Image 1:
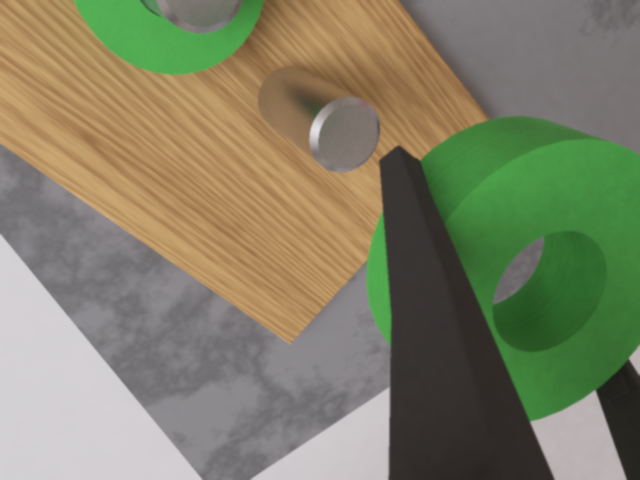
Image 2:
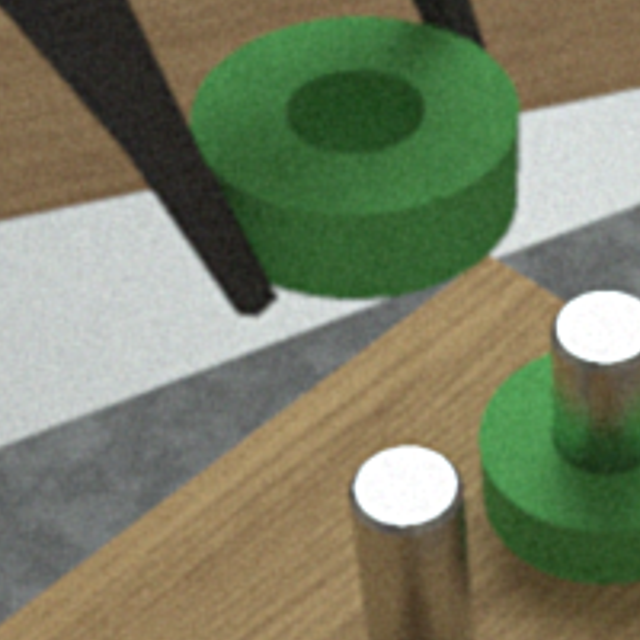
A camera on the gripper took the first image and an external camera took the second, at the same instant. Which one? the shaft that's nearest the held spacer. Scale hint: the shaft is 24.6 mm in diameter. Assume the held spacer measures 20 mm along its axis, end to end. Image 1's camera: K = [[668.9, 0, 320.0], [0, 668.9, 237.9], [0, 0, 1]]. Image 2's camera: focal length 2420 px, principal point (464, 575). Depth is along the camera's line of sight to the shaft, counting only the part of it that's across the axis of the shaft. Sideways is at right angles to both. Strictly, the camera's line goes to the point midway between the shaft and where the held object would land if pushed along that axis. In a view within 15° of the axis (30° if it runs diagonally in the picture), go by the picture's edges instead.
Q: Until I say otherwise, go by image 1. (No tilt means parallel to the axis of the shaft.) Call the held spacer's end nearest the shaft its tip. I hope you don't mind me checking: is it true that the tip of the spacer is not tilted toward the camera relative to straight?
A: Yes
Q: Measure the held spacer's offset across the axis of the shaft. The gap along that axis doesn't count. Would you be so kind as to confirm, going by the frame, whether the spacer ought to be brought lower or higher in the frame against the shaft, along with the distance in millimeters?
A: Higher, 4.0 mm
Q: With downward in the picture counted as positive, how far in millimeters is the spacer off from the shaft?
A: +4.0 mm
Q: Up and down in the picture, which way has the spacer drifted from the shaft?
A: Down
